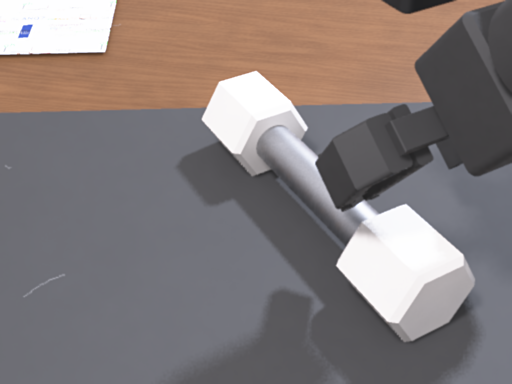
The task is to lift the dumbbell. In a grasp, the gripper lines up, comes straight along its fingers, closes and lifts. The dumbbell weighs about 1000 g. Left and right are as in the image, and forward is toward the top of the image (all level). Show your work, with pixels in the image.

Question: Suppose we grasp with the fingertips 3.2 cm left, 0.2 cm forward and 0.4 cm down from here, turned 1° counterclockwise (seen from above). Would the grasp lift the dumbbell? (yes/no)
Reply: Open fingertips: [282, 193] and [379, 156]
Their height above the table: 4.0 cm
Way in: clear.
The fingers overlap it by 0.1 cm from their tips.
They meet a corner or a slope.
That's too steep for friction to hold.
Answer: no
